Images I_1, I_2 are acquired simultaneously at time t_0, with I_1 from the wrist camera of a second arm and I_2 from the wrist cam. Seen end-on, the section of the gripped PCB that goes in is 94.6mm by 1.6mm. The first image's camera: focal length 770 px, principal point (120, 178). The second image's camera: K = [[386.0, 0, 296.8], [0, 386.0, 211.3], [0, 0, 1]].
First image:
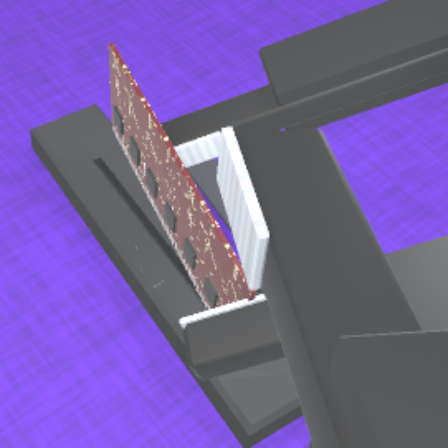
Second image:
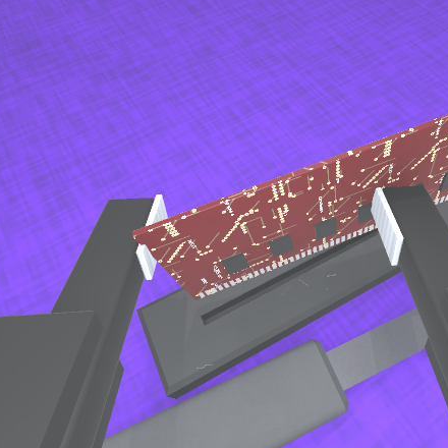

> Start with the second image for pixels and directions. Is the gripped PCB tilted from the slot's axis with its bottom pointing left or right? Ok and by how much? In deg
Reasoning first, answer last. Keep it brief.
Bottom at (333, 243)
30 mm back along its center line: (330, 192)
If it were straight, that would be at (343, 194)
The difference has a component of 12.8 px left
At about 3.83 px/mm, that's 12.8 / 3.83 = 3.3 mm
Its upper end leans asin(3.3 / 30) = 6° that way, so its bottom points right
=> 6 degrees right

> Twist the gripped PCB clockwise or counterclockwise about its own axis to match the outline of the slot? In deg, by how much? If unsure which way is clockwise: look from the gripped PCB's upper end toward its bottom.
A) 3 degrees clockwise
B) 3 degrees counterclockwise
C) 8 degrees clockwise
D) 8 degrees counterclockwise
D

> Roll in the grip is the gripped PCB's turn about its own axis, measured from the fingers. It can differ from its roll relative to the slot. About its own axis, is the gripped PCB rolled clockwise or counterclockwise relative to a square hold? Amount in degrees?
17 degrees counterclockwise

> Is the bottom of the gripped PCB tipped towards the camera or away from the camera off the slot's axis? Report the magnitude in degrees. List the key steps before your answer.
If it were straight, the gripped PCB would be seen about 26° from end-on
It's seen about 27° from end-on
Its upper end leans 27 - 26 = 1° away from the camera, so its bottom points towards the camera
=> 1 degree towards

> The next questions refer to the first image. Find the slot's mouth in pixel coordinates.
(166, 248)

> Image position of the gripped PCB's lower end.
(169, 232)

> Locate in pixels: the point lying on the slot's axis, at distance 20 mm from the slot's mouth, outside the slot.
(169, 210)

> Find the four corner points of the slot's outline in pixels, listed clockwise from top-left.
(93, 161), (101, 157), (254, 355), (246, 360)

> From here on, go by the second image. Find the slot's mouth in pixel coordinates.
(331, 252)

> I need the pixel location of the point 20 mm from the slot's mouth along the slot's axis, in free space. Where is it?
(337, 226)

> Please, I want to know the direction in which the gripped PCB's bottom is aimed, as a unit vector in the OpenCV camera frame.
[0.10, 0.52, 0.85]

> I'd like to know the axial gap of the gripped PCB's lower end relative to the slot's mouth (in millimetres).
8.8

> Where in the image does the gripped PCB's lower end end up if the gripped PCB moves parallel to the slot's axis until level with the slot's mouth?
(331, 254)

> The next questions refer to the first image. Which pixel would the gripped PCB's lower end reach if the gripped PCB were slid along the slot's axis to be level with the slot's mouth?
(167, 249)
